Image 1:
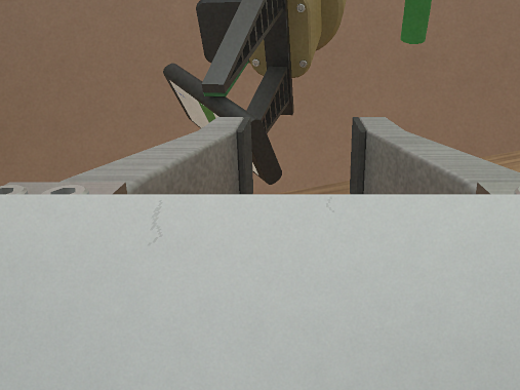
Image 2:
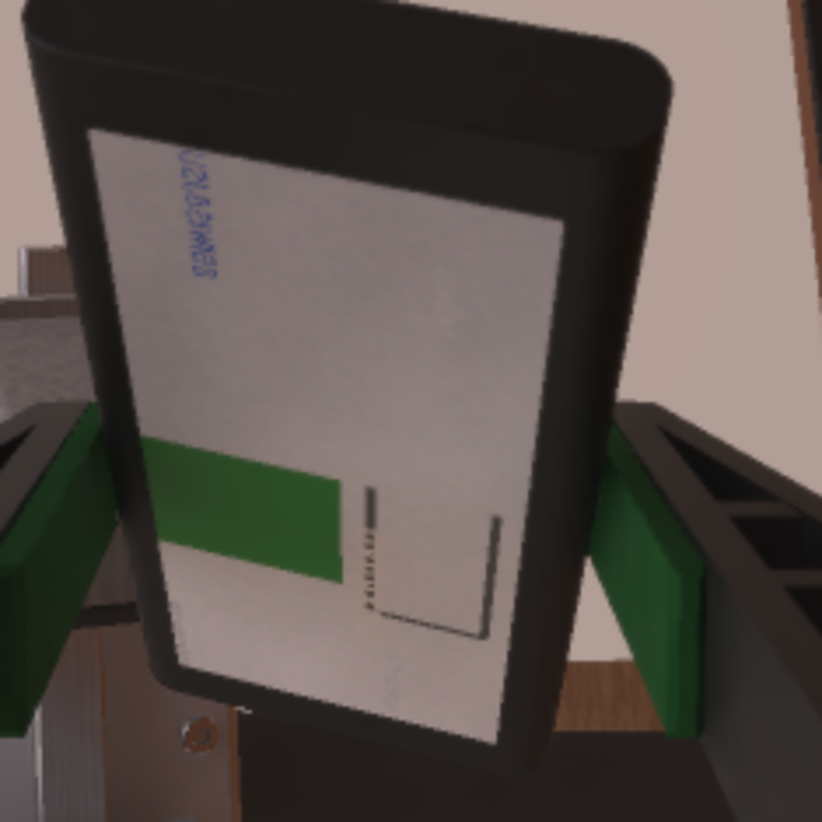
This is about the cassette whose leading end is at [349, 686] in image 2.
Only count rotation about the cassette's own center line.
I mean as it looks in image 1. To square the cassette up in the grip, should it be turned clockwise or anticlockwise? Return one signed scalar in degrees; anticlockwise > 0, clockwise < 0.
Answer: -15
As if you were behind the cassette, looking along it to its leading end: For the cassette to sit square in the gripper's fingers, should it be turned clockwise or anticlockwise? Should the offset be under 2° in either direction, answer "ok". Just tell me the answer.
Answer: anticlockwise
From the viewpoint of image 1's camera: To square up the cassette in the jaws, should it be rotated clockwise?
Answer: yes
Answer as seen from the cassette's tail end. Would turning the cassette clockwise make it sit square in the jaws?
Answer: no
